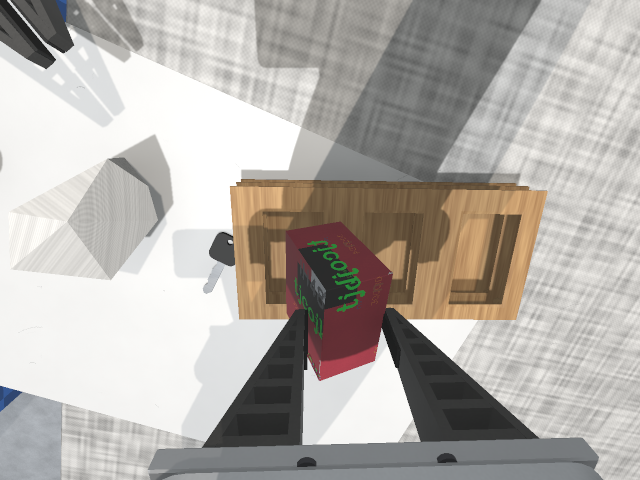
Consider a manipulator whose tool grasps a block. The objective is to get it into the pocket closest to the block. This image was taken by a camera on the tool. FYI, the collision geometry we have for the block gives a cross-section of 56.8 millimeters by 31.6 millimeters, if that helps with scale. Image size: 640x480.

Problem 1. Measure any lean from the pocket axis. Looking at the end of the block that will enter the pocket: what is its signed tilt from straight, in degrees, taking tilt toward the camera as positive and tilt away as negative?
12°
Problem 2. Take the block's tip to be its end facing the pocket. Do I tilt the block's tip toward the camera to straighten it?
No.
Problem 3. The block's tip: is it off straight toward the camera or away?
Toward, by 12°.
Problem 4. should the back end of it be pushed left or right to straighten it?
left
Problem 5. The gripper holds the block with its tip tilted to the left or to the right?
The tip is tilted to the left.
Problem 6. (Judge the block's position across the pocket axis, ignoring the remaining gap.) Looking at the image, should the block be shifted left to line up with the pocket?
Yes
